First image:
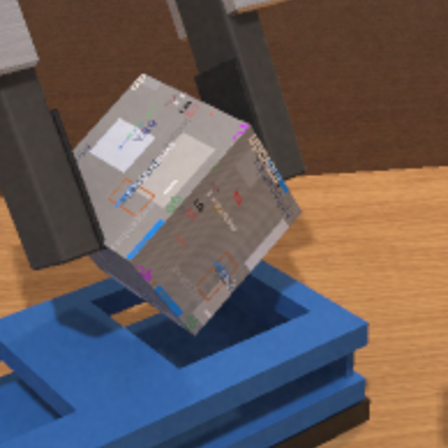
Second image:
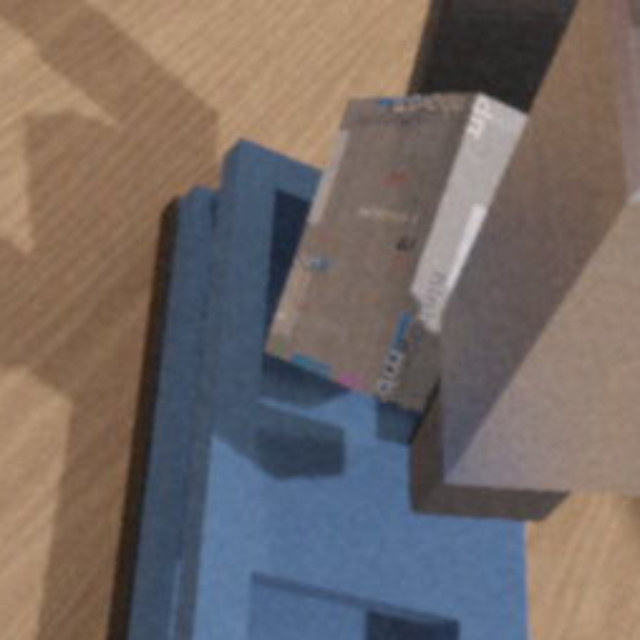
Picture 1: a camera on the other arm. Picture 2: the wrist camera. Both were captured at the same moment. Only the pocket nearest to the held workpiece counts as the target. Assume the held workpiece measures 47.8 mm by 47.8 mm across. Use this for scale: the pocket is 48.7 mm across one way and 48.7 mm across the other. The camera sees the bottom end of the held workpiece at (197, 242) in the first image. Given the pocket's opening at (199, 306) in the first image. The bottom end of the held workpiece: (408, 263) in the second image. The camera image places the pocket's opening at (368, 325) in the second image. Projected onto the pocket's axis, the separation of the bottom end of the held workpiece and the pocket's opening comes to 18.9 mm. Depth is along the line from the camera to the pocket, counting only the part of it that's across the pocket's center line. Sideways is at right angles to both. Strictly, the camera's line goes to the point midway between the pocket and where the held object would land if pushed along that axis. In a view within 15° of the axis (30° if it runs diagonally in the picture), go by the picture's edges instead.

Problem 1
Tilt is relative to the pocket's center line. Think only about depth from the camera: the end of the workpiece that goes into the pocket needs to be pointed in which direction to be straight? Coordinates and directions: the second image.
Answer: Toward the camera
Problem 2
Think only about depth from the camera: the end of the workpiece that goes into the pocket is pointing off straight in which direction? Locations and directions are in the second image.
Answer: Away from the camera
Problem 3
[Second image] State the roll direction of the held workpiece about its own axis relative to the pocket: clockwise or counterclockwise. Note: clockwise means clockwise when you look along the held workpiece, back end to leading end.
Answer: Counterclockwise
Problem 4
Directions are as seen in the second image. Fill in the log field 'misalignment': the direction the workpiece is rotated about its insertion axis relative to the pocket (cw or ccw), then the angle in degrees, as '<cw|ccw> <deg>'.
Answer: ccw 2
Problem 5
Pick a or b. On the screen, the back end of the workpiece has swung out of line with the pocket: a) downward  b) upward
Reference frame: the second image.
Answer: a
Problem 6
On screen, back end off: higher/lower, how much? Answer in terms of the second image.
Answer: Lower, 25°
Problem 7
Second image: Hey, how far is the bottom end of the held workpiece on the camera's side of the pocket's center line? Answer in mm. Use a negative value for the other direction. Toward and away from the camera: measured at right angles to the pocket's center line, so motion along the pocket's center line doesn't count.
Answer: +1
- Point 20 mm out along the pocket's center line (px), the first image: (195, 248)
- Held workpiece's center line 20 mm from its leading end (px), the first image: (166, 201)
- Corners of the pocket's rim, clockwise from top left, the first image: (90, 301), (216, 253), (311, 311), (179, 369)
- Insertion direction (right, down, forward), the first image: [0.02, 0.80, 0.61]
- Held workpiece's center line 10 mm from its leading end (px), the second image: (439, 270)
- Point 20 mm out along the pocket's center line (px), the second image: (430, 285)
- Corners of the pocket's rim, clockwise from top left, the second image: (275, 187), (461, 260), (463, 464), (258, 402)
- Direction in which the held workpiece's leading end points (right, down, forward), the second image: [-0.37, -0.22, 0.90]
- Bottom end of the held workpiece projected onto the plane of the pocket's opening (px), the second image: (351, 302)
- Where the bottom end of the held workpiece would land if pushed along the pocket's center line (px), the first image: (200, 296)
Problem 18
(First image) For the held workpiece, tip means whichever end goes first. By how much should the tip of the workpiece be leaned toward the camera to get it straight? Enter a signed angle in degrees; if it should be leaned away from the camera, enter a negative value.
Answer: 22°
